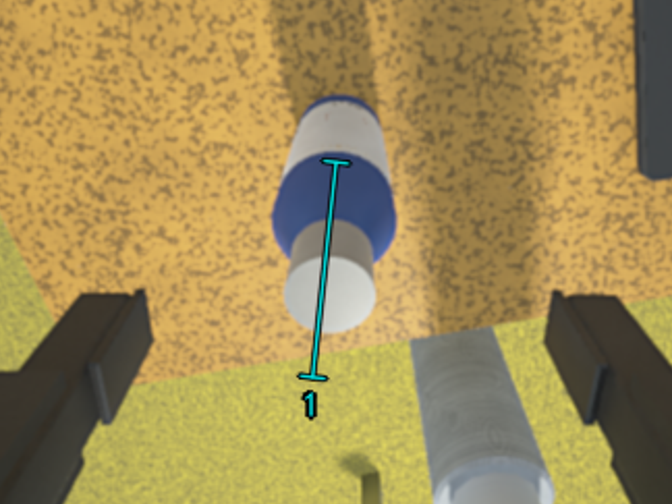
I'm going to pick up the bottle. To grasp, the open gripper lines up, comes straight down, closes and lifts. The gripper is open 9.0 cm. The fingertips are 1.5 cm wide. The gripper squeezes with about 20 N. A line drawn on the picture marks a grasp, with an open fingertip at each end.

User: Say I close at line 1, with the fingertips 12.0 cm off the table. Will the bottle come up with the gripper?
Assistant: Yes.
